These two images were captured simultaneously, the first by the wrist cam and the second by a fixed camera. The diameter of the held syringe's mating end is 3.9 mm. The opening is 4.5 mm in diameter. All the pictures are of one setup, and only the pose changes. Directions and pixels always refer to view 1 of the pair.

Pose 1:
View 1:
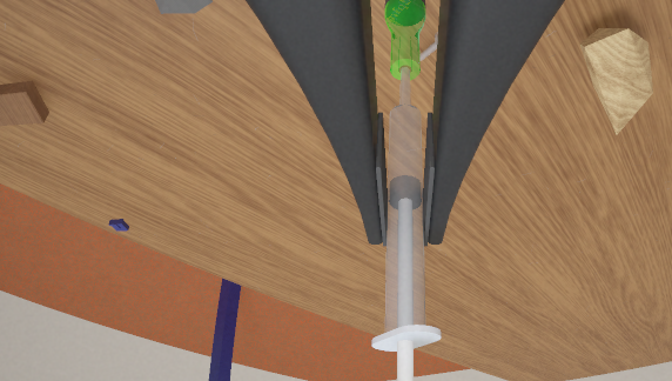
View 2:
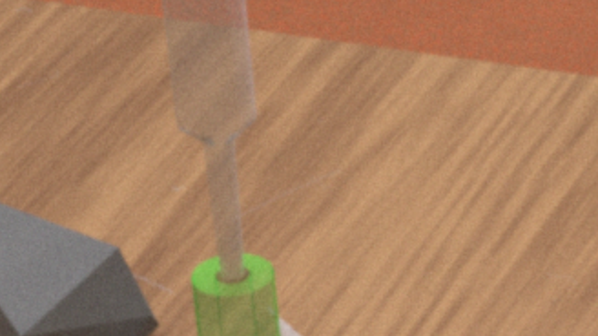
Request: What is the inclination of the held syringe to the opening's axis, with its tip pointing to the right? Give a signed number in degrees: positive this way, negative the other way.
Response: 0
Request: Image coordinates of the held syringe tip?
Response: [405, 70]
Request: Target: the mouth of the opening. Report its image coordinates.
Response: [405, 70]
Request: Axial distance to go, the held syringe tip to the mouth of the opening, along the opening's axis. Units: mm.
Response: 0.2 mm

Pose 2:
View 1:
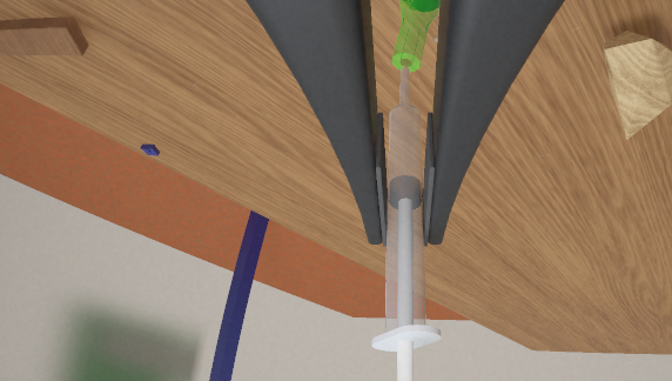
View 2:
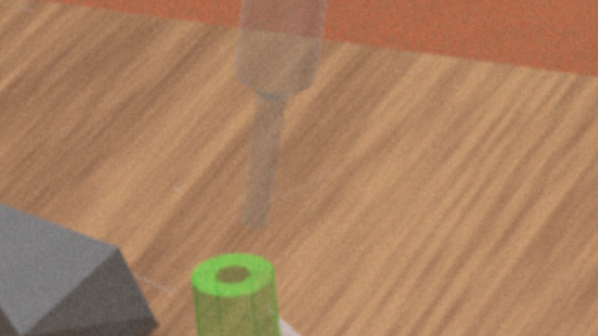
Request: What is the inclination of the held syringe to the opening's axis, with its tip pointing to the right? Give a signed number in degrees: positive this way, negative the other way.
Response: -8
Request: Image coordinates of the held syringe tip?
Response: [405, 70]
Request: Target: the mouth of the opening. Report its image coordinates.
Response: [406, 62]
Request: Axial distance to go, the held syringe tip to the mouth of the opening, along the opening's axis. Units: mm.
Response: 6.9 mm

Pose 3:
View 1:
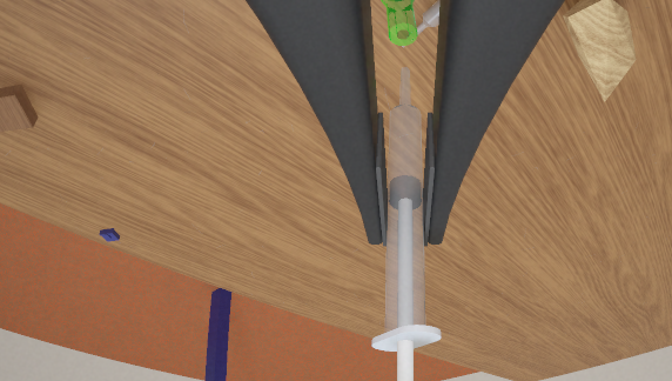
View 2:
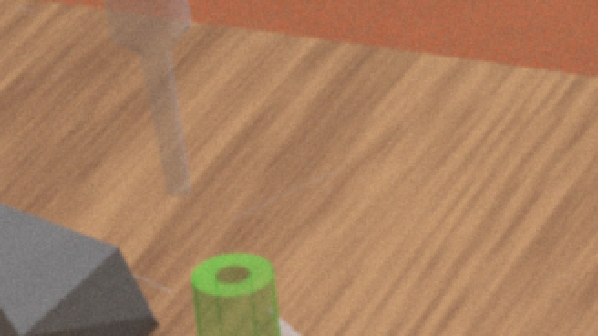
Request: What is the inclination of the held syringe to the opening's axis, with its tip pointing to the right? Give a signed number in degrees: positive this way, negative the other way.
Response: 4
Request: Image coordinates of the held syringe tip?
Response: [405, 70]
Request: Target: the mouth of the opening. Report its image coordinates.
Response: [403, 34]
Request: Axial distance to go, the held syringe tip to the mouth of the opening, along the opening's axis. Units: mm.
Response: 14.1 mm

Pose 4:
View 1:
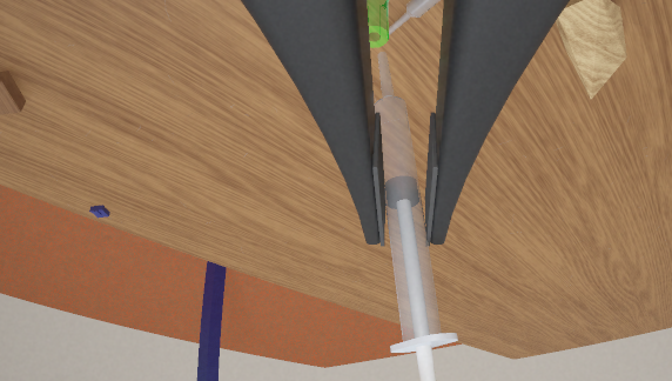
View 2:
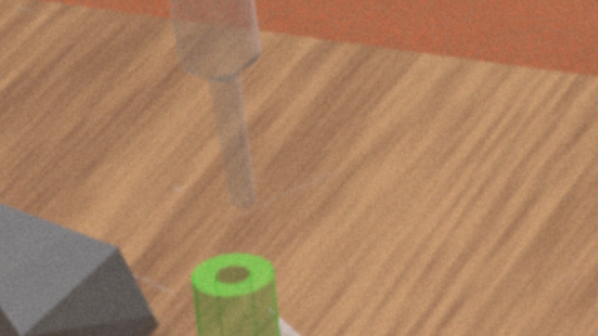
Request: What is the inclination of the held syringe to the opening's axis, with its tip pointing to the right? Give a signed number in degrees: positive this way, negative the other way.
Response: -5
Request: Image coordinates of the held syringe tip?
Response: [382, 54]
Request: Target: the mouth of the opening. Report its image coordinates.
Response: [374, 37]
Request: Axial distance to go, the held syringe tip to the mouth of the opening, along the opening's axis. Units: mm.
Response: 11.6 mm

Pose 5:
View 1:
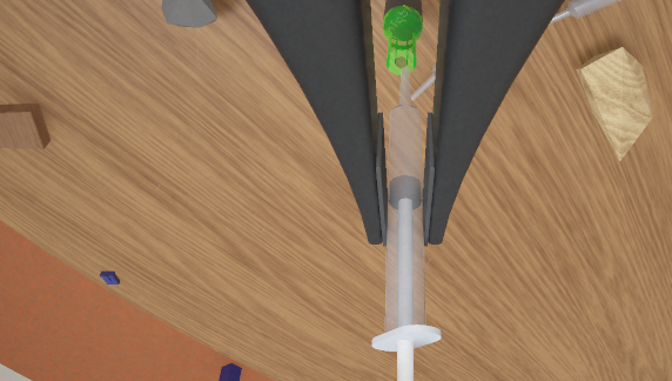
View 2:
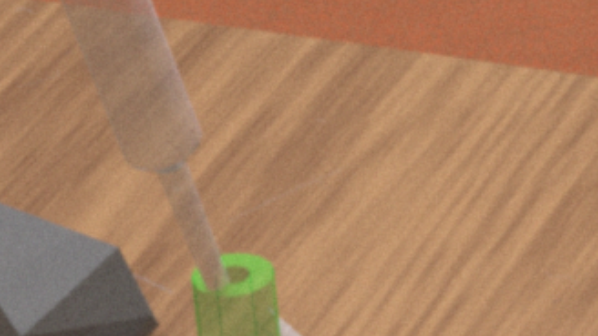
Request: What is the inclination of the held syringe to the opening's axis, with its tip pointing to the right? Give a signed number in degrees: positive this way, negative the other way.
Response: -1
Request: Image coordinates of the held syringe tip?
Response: [405, 70]
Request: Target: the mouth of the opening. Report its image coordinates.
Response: [401, 62]
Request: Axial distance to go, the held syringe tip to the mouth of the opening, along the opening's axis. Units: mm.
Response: 0.5 mm

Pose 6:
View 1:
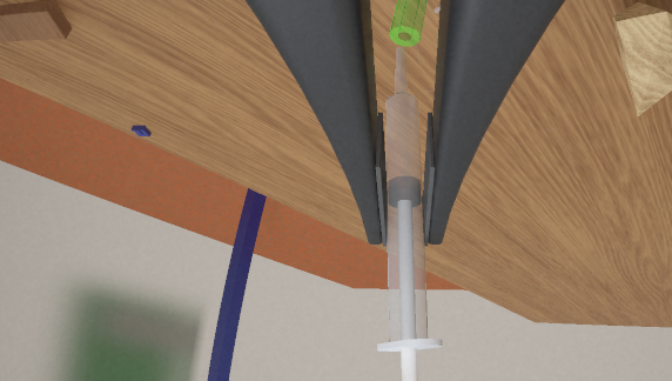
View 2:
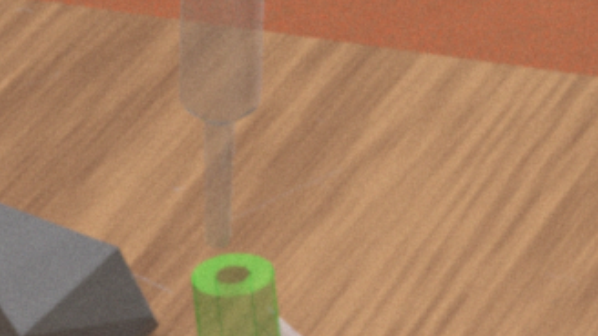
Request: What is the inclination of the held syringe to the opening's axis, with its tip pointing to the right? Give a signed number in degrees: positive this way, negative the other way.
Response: -10
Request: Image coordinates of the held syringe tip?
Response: [400, 49]
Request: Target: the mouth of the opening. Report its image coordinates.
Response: [404, 36]
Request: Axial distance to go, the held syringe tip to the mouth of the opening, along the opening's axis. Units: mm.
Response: 5.1 mm
